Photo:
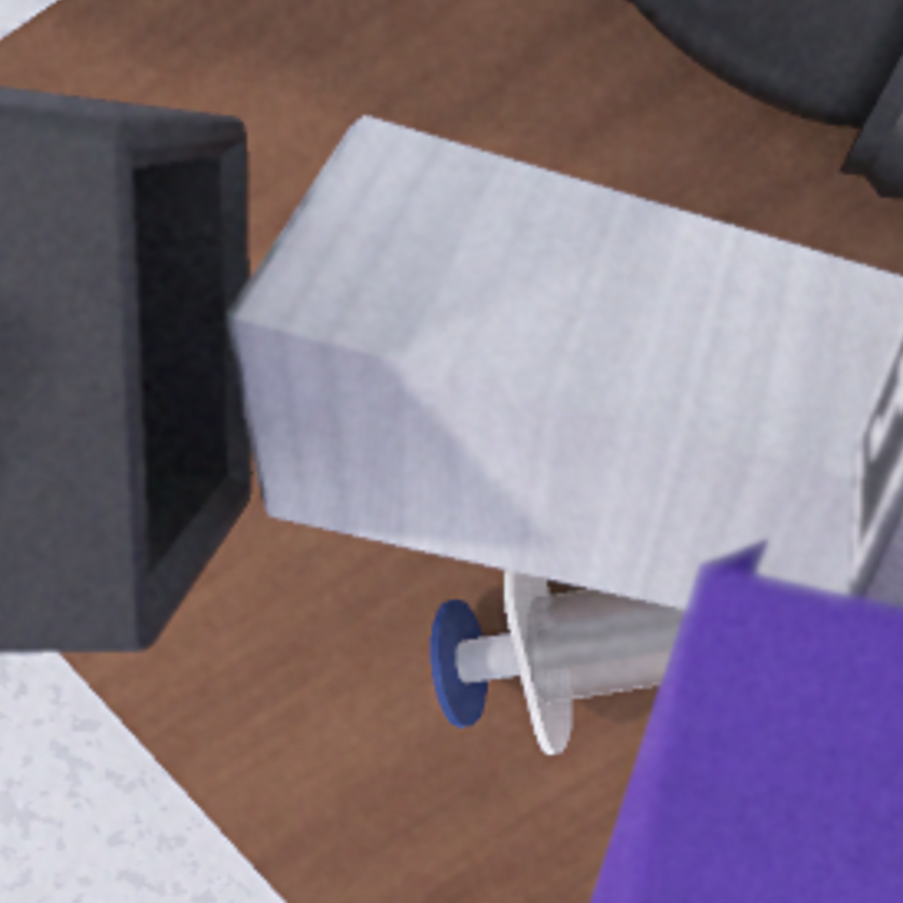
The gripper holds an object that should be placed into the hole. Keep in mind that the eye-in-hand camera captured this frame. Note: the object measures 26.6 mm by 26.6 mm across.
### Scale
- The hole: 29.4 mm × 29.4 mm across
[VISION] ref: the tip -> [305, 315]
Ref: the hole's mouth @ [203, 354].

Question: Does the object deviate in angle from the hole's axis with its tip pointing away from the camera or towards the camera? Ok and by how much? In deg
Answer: 9° away
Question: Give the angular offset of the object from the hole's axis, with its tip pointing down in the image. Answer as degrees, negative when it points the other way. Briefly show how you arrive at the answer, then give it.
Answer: Tip at [305, 315]
50 mm back along its center line: [832, 453]
If it were straight, that would be at [832, 355]
The difference has a component of 96.0 px down in the image
At about 9.69 px/mm, that's 96.0 / 9.69 = 9.9 mm
Its tail end leans asin(9.9 / 50) = 11° that way, so its tip points up in the image
So: -11
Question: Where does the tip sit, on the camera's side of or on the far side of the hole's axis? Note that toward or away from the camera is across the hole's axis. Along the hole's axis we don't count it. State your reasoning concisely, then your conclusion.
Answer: Tip at [305, 315], hole at [203, 354]
Gap along the axis ≈ 5.4 mm
Pushed straight in, it lands at [237, 310]
Its miss has a component of 32.8 px away from the camera
Scale that way ≈ 2.8 px/mm
Offset = 32.8 / 2.8 = 11.7 mm
So: Far side
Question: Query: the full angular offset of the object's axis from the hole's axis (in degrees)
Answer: 14
